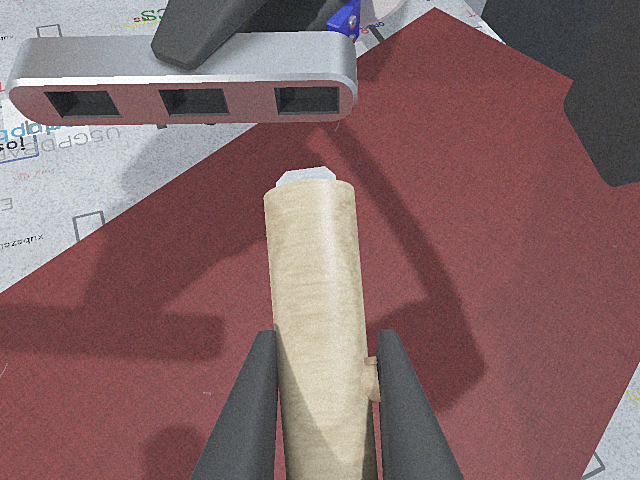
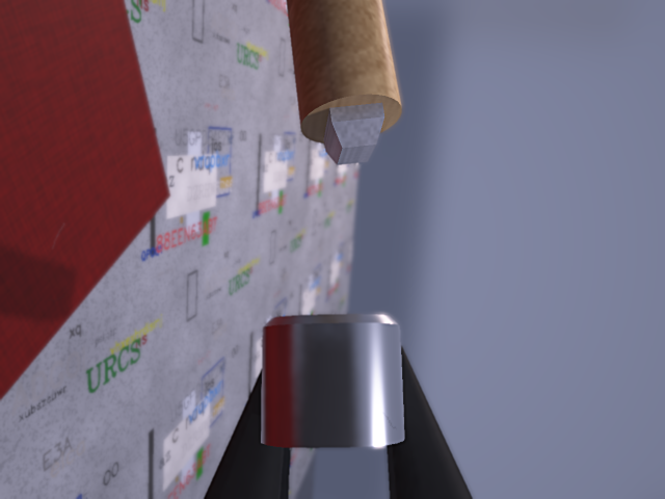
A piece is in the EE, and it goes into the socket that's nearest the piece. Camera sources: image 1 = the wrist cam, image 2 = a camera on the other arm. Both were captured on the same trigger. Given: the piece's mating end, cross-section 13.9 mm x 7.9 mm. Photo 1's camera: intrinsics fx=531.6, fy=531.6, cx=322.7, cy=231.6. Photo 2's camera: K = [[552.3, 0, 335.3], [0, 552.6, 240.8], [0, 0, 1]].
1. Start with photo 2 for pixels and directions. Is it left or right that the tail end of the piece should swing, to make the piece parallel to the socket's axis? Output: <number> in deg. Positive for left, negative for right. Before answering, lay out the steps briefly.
Leading end at (355, 155)
20 mm back along its center line: (338, 37)
If it were straight, that would be at (352, 41)
The difference has a component of 14.6 px left
At about 6.09 px/mm, that's 14.6 / 6.09 = 2.4 mm
Its tail end leans asin(2.4 / 20) = 7° that way, so its leading end points right
So: -7

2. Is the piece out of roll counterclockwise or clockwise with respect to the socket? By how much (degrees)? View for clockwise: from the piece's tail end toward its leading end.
6 degrees counterclockwise

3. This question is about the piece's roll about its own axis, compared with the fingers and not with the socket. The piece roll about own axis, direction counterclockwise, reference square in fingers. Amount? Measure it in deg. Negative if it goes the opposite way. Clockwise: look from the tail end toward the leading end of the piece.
+6

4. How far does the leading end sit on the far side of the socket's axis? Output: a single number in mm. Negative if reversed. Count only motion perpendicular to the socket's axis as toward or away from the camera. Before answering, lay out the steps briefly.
Photo 2: leading end at (355, 155), socket at (334, 320)
Photo 1: leading end at (307, 173), socket at (307, 101)
Let g be the gap along the axis, d the offset away from photo 2's camera, and s the offset to the right in photo 2
s ≈ 3.8 mm
In photo 2 it looks 25.8 mm out along the axis: 1.0 g - 0.07 d = 25.8
In photo 1 it looks 0.2 mm across the axis (right is positive): -1.0 d - 0.06 s = 0.2
Solving: g = 25.8 mm, d = -0.4 mm
So: -0.4

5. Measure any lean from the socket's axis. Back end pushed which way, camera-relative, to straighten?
Away from the camera.

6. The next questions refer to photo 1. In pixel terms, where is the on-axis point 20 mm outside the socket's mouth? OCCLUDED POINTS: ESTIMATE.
(306, 162)

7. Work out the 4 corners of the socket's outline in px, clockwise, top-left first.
(276, 88), (337, 87), (337, 112), (279, 113)

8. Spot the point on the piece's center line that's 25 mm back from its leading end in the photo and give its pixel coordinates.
(315, 273)

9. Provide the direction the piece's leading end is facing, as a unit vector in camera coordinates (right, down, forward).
[-0.08, -0.93, 0.35]

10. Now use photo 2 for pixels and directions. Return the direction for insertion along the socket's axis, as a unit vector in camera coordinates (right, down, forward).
[0.02, 0.98, -0.21]

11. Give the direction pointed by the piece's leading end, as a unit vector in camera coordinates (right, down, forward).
[0.14, 0.98, -0.13]

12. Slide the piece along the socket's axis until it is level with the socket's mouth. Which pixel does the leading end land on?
(360, 320)

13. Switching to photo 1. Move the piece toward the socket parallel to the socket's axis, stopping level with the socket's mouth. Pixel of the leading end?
(308, 91)

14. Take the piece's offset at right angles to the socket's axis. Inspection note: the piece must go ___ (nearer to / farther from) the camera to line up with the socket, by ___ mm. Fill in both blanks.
Farther from, 3.8 mm
